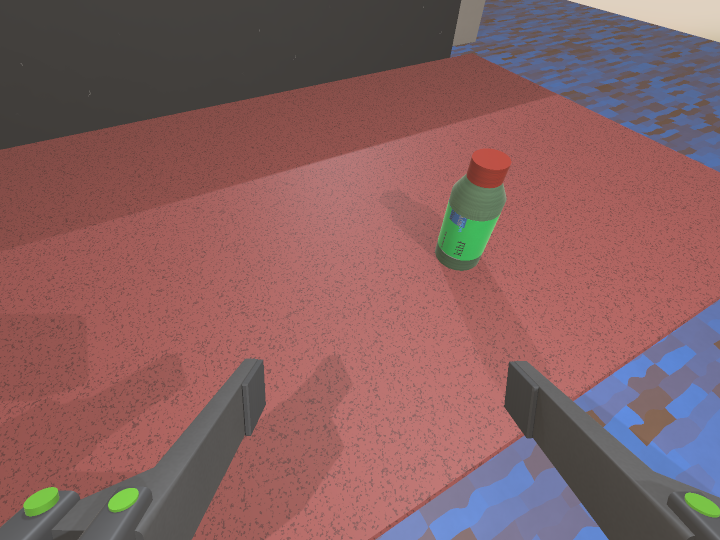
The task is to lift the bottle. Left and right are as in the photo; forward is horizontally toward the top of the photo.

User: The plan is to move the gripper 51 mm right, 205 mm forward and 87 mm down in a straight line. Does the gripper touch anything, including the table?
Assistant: Yes.
